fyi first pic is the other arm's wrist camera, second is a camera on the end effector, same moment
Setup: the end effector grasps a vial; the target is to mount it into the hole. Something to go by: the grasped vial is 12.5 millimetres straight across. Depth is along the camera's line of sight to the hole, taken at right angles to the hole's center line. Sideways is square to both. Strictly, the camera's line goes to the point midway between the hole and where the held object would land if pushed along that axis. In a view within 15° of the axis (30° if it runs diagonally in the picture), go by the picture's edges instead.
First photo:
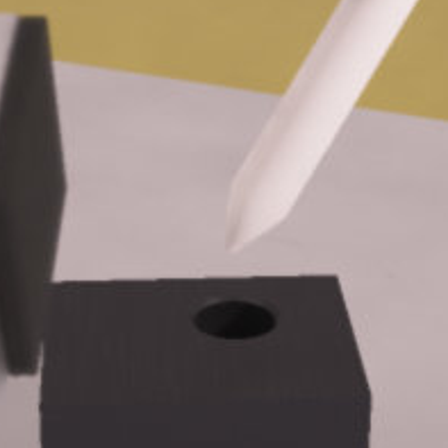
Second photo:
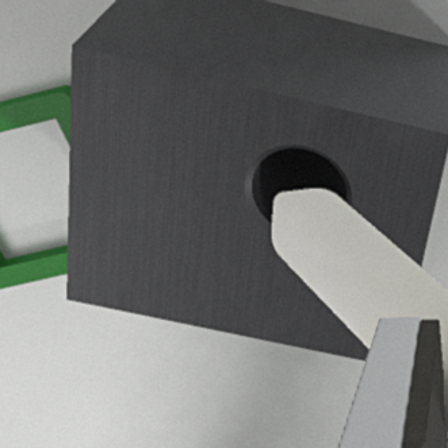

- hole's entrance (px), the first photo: (234, 316)
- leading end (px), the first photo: (229, 249)
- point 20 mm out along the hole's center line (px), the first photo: (236, 226)
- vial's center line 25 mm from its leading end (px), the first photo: (293, 141)
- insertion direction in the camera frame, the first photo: [-0.02, 0.92, 0.39]
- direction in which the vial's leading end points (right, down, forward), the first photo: [-0.51, 0.85, 0.15]
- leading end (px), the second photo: (283, 201)
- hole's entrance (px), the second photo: (298, 194)
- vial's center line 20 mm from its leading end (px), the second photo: (335, 251)
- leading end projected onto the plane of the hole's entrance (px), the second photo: (296, 168)
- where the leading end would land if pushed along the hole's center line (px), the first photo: (228, 305)
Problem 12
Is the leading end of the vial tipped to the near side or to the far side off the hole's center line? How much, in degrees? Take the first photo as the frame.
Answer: 13° to the near side
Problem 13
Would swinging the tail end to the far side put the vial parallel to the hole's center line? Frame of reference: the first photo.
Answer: no
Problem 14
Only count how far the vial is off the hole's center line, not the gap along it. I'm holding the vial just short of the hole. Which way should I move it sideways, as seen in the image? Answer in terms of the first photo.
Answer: Right.
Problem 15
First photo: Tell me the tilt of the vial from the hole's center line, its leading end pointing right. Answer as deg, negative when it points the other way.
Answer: -29
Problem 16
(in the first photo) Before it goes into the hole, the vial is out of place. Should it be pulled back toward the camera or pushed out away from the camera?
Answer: Pulled back
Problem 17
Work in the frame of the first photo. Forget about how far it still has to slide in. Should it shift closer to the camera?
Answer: Yes
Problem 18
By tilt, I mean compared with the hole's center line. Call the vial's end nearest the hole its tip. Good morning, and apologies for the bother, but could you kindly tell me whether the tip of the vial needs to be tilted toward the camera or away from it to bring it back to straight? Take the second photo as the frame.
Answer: Toward
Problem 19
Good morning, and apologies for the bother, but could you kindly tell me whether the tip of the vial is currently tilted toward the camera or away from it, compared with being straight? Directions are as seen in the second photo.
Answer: Away
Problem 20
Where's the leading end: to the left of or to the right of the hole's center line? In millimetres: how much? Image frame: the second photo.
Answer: 1.8 mm left
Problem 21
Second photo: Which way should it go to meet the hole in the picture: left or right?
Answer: Right
